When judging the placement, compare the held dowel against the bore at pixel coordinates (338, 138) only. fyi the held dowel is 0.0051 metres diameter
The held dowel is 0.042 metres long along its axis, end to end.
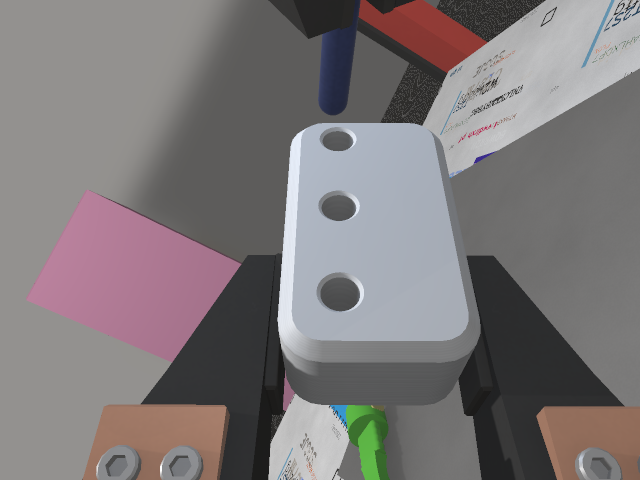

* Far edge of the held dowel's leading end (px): (332, 106)
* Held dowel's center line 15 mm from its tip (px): (339, 34)

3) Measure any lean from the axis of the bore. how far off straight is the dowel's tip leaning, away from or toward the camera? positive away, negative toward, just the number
+5°

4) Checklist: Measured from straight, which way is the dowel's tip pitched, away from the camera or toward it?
The tip is pitched 5° away from the camera.
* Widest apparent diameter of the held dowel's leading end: 13 px
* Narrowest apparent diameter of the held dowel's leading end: 9 px
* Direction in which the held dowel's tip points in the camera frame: [-0.06, 0.54, 0.84]
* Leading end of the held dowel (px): (331, 111)
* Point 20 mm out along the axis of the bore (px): (339, 46)

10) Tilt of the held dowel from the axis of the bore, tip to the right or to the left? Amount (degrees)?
Left, 4°

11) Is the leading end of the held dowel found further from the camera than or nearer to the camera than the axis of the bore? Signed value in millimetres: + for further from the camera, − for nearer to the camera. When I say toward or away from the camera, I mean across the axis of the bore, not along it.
-7

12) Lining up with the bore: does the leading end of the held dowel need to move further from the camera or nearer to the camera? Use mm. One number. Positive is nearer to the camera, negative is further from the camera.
-7
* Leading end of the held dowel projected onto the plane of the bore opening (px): (331, 161)
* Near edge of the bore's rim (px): (337, 149)
